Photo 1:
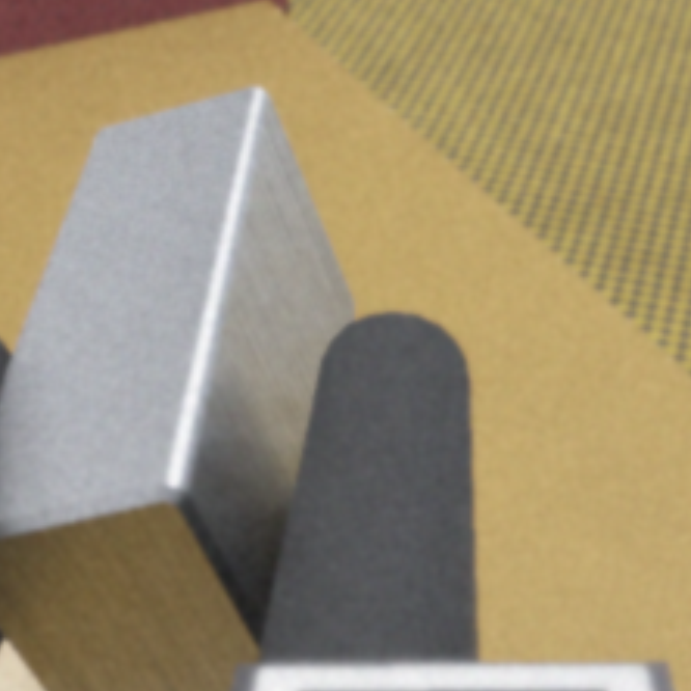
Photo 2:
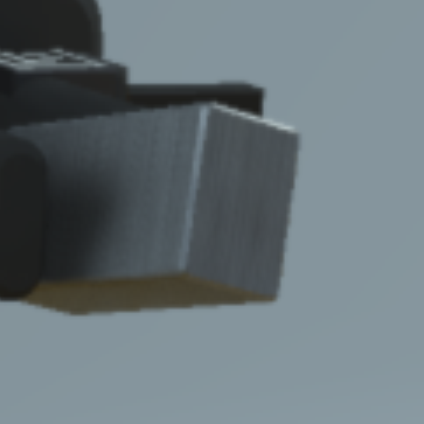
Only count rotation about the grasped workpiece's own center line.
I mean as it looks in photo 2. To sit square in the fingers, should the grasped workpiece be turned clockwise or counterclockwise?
Counterclockwise

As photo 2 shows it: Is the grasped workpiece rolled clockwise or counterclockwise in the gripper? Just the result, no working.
Clockwise

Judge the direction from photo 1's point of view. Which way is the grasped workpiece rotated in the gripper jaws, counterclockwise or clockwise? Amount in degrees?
Counterclockwise, 16 deg

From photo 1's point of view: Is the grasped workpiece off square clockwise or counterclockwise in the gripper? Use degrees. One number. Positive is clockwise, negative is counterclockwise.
-16
